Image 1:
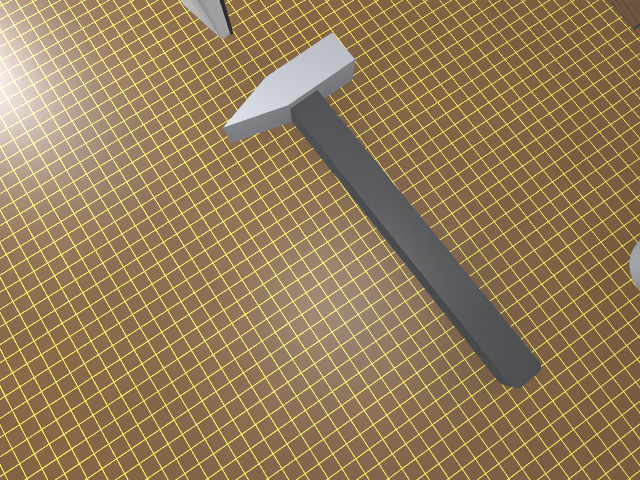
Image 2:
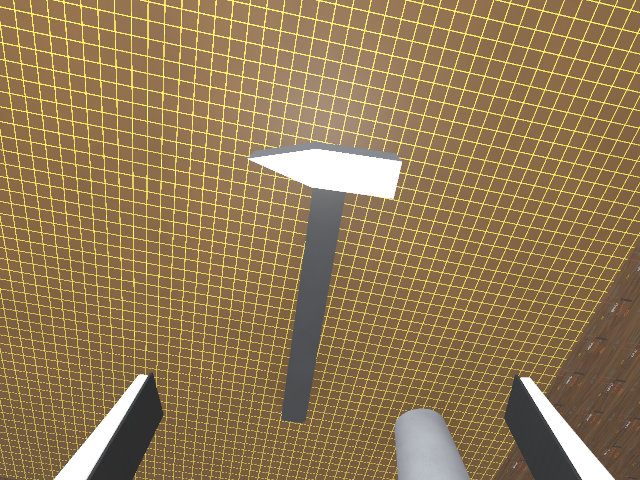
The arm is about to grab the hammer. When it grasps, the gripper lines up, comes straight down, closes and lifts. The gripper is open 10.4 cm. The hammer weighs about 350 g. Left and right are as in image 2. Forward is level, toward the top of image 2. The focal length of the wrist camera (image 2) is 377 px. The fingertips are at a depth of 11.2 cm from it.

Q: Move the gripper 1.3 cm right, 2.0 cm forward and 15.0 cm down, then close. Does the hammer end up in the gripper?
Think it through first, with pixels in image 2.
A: Open fingertips: (269, 187) and (433, 186)
Their height above the table: 1.3 cm
Way in: clear.
The fingers overlap it by 1.1 cm from their tips.
Width at the pads: 5.8 cm
Once gripped, the pads press on it about 10° from head-on.
Weight: about 350 g
Center of mass: (333, 190), 1.0 cm horizontally from the middle of where it's gripped
The pads can hold that.
Answer: Yes.

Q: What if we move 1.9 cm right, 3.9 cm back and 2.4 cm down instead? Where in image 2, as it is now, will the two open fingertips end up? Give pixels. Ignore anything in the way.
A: (247, 420) and (510, 422)

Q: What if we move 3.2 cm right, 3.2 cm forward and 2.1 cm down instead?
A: (267, 267) and (606, 267)
